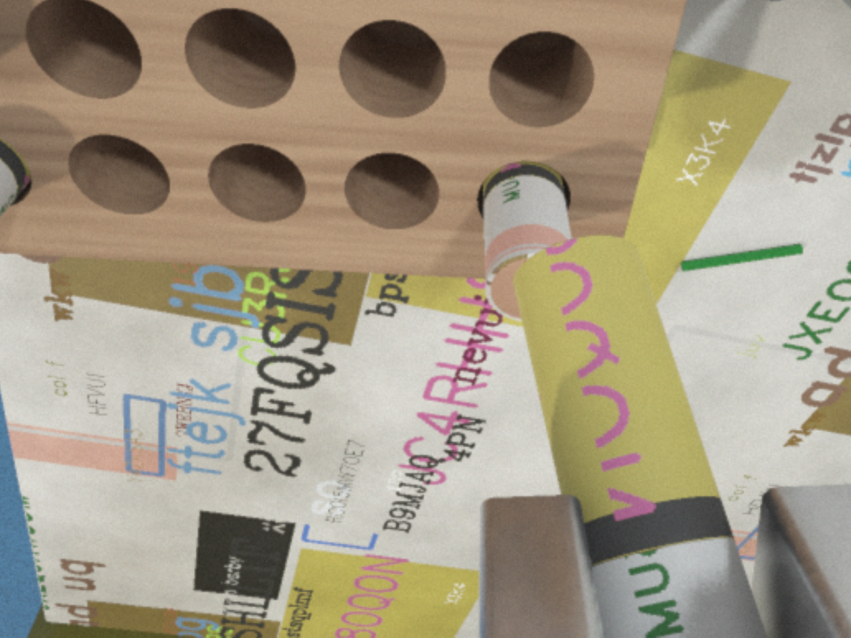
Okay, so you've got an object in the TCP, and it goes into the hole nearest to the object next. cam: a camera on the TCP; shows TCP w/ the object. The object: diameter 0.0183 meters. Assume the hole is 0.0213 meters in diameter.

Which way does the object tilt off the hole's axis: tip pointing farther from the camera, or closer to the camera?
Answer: closer
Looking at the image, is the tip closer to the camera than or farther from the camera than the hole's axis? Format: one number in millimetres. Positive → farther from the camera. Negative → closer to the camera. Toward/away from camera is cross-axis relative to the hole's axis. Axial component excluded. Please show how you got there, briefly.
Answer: Tip at (575, 268), hole at (541, 81)
Gap along the axis ≈ 55.8 mm
Pushed straight in, it lands at (544, 83)
Its miss has a component of 2.9 px farther from the camera
Scale that way ≈ 4.47 px/mm
Offset = 2.9 / 4.47 = 0.6 mm
Final answer: 0.6
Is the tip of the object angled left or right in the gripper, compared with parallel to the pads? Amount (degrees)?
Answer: left, 8°
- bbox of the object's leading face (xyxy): [512, 233, 637, 298]
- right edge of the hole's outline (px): (594, 71)
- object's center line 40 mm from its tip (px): (658, 568)
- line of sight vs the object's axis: 63°
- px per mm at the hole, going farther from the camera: 4.5
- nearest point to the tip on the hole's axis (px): (570, 265)
